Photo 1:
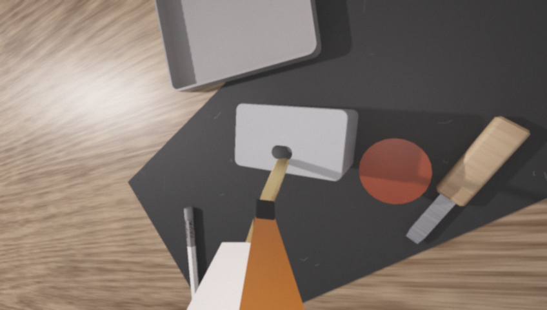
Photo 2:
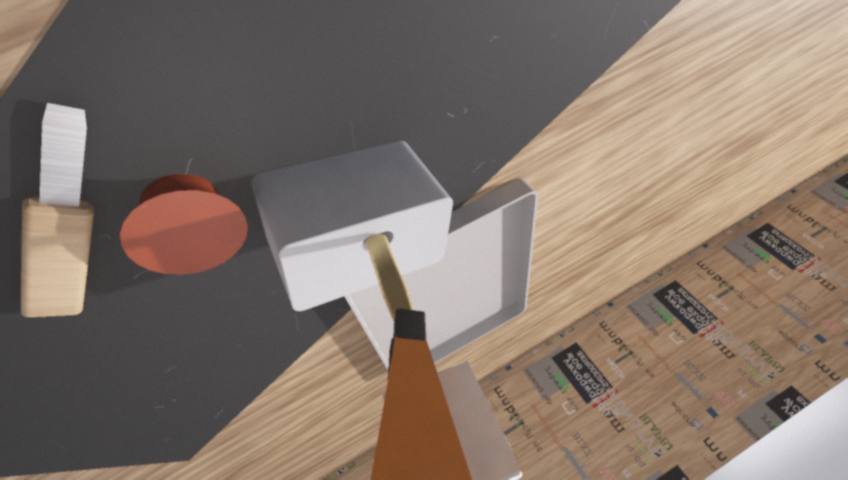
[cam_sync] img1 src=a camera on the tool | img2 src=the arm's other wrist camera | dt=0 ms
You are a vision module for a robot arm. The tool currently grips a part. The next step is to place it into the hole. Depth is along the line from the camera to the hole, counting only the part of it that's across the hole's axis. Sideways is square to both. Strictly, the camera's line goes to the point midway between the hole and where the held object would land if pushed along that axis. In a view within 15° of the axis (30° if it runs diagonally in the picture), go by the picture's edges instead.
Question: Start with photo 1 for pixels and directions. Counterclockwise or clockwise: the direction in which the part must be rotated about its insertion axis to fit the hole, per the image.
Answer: clockwise

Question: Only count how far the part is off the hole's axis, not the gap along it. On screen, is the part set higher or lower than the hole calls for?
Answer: lower

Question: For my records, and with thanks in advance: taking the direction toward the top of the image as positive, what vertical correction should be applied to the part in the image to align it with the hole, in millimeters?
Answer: +6 mm

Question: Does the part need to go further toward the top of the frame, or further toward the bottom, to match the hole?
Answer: Further toward the top

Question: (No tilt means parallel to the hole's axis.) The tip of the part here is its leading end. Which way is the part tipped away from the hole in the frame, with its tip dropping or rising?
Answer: rising

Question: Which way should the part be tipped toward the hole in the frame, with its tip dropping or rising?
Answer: dropping

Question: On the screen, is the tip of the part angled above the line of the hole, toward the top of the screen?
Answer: Yes

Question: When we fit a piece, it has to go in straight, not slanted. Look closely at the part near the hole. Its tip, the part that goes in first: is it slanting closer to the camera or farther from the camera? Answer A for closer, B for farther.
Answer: B

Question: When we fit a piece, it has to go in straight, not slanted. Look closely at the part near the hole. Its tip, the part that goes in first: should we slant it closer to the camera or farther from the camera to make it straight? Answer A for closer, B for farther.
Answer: A

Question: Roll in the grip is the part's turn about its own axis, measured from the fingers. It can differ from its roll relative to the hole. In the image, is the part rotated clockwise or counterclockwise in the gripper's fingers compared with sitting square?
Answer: counterclockwise

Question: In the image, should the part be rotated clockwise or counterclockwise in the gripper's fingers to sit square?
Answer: clockwise
